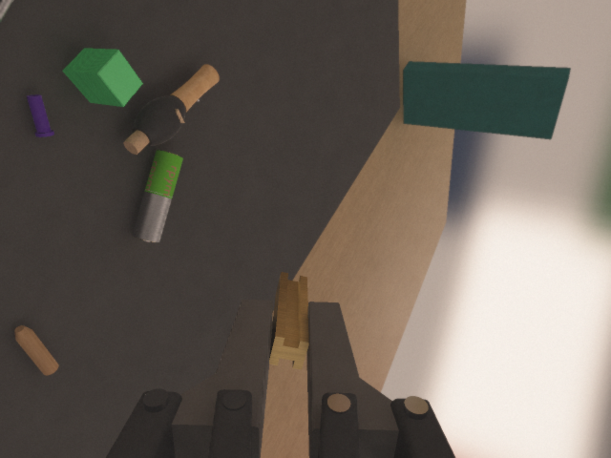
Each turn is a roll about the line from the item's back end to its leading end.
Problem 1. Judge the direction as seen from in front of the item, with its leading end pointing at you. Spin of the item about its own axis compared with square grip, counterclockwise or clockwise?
Counterclockwise
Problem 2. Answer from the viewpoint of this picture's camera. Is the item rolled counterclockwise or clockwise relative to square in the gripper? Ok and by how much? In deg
10.7° clockwise
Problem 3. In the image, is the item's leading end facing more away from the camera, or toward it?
Away
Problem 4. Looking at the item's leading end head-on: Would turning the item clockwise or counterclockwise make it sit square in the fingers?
Clockwise
